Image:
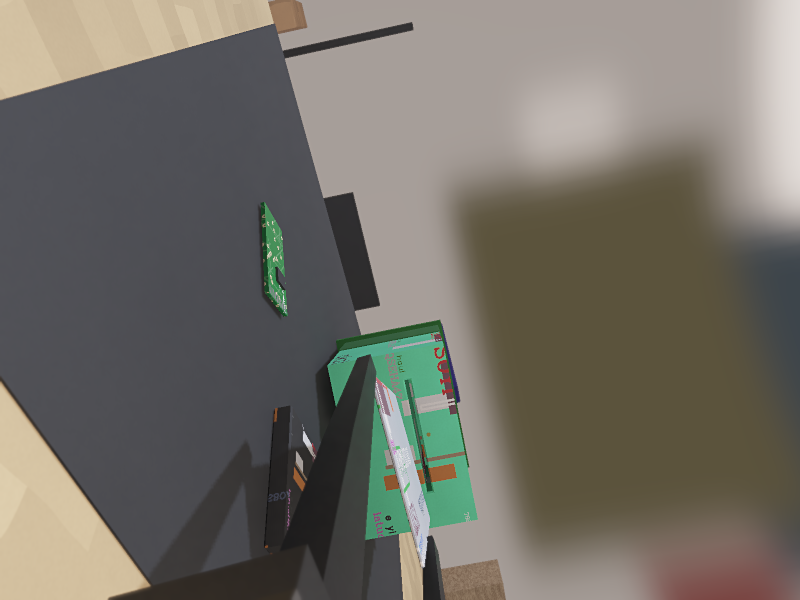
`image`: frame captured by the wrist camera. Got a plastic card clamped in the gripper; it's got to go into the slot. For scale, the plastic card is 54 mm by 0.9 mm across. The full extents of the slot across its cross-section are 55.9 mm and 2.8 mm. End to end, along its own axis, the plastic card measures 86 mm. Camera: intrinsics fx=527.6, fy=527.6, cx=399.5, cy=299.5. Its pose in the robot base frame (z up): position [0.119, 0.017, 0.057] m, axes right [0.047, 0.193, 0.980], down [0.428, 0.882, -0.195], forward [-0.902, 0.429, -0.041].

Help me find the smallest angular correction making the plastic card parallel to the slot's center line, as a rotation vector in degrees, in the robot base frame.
[0, 1, 19]
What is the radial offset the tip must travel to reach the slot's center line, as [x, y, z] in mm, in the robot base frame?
[0.0, 0.0, 3.5]
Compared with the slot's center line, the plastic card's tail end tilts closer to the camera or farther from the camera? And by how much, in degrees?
18.4° closer
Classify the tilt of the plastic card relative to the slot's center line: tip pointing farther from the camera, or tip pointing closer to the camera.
Farther
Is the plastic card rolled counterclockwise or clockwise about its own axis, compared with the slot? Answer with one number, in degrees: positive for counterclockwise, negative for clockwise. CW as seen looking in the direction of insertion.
5.6
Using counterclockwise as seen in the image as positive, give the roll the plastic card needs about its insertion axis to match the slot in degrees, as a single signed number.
-5.6
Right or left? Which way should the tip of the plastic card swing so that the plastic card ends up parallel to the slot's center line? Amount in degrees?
2.6° left
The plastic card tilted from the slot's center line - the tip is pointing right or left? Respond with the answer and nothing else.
Right
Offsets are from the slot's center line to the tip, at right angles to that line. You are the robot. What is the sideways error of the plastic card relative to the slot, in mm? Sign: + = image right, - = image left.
-3.4 mm
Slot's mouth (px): (418, 436)
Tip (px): (411, 455)
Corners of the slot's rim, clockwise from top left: (404, 380), (410, 379), (432, 491), (427, 492)
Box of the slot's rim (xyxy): [404, 379, 432, 492]
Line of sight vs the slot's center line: 18.4°
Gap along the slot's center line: 23.2 mm
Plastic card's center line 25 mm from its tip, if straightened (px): (410, 478)
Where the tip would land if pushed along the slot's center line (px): (411, 437)
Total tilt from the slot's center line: 18.6°
